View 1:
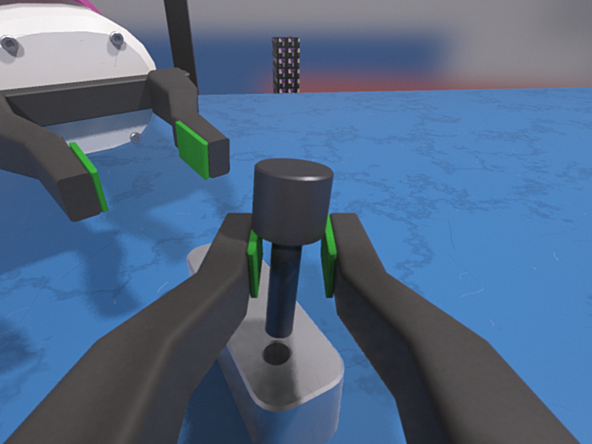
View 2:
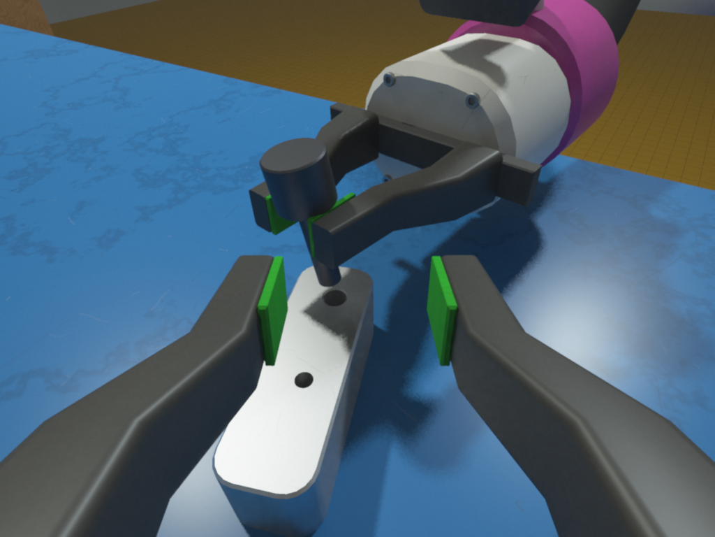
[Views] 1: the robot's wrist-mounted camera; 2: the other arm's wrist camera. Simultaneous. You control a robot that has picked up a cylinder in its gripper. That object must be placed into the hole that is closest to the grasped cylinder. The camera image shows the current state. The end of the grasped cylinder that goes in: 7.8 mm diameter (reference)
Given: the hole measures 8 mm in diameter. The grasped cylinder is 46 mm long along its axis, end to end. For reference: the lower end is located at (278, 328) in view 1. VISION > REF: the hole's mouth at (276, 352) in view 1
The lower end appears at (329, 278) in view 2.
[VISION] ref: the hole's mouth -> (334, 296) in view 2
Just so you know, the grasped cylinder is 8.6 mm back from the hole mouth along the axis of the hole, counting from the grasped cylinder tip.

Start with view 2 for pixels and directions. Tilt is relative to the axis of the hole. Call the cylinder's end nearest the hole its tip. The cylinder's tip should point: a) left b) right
a
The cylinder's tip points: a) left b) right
b
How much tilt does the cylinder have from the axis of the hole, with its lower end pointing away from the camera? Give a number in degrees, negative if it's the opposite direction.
0.5
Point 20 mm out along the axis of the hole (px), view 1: (274, 300)
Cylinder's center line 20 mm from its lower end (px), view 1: (284, 267)
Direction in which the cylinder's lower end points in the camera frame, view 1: [-0.09, 0.92, 0.39]
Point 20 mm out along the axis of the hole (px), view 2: (330, 251)
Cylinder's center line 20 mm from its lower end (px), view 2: (315, 231)
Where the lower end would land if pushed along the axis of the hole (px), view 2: (331, 297)
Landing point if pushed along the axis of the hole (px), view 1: (279, 349)
